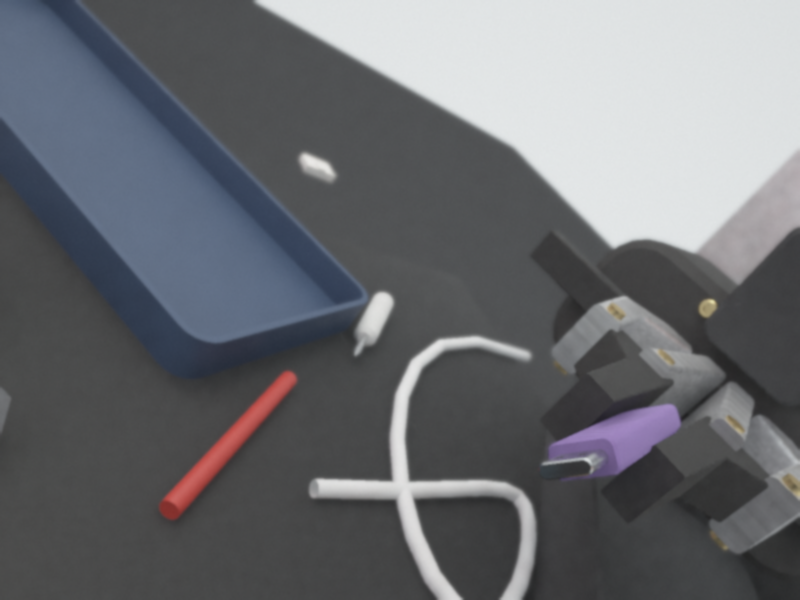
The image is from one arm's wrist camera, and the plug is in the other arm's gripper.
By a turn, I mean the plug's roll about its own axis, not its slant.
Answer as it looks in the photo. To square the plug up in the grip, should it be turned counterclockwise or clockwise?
counterclockwise
